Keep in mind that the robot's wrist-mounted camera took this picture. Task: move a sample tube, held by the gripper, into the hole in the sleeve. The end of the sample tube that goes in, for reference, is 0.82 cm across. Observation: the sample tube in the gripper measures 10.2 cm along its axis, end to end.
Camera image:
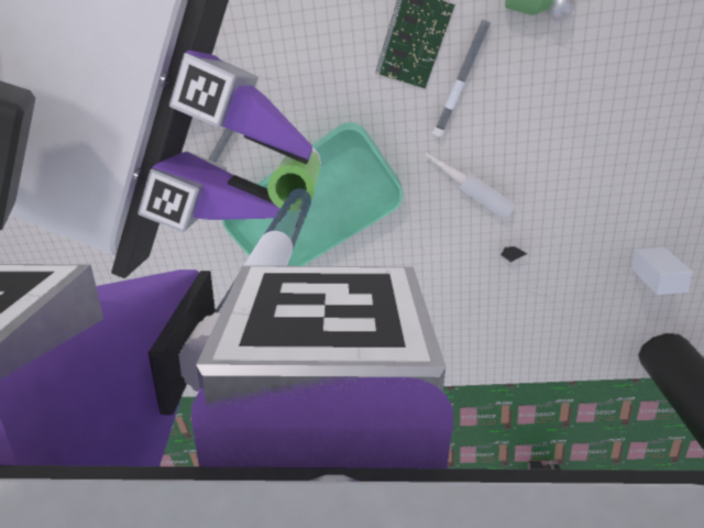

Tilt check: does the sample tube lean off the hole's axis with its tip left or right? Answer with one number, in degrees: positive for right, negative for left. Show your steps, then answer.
Tip at (300, 199)
50 mm back along its center line: (276, 246)
If it were straight, that would be at (282, 250)
The difference has a component of 6.7 px left
At about 4.11 px/mm, that's 6.7 / 4.11 = 1.6 mm
Its rear end leans asin(1.6 / 50) = 2° that way, so its tip points right
=> +2
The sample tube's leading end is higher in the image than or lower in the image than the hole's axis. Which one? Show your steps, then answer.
Tip at (300, 199), hole at (291, 188)
Gap along the axis ≈ 4.3 mm
Pushed straight in, it lands at (301, 197)
Its miss has a component of 8.3 px down in the image
Scale that way ≈ 2.8 px/mm
Offset = 8.3 / 2.8 = 3.0 mm
=> Lower
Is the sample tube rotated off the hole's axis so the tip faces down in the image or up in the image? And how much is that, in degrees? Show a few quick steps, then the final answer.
Tip at (300, 199)
50 mm back along its center line: (276, 246)
If it were straight, that would be at (282, 250)
The difference has a component of 3.3 px up in the image
At about 3.87 px/mm, that's 3.3 / 3.87 = 0.9 mm
Its rear end leans asin(0.9 / 50) = 1° that way, so its tip points down in the image
=> 1° down
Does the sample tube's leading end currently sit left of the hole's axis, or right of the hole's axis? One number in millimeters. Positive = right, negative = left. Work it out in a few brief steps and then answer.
Tip at (300, 199), hole at (291, 188)
Gap along the axis ≈ 4.3 mm
Pushed straight in, it lands at (301, 197)
Its miss has a component of 9.6 px right
Scale that way ≈ 2.85 px/mm
Offset = 9.6 / 2.85 = 3.4 mm
=> +3.4
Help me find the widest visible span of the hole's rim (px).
31
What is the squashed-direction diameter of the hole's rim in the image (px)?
30
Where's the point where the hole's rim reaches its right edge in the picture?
(306, 188)
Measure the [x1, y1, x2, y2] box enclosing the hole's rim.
[275, 173, 306, 203]
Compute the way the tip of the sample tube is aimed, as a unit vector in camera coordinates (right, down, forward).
[0.04, -0.34, 0.94]
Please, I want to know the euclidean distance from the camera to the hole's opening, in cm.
16.6 cm
